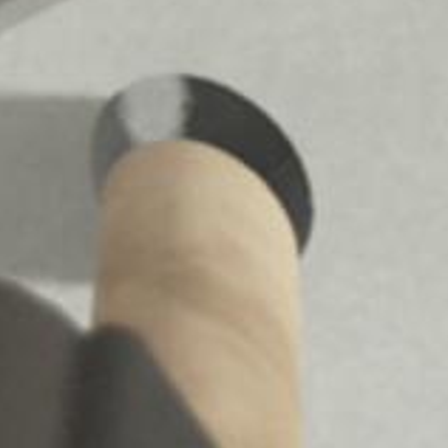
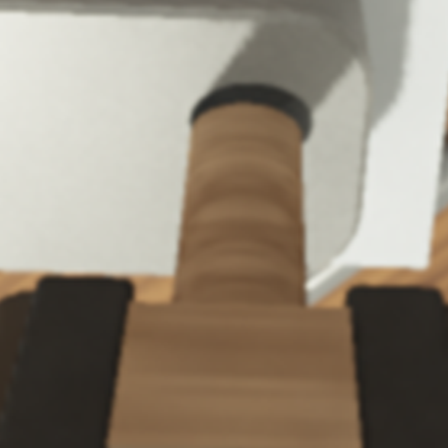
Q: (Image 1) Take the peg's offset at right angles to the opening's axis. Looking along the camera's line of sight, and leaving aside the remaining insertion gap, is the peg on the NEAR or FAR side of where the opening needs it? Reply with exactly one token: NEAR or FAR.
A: FAR
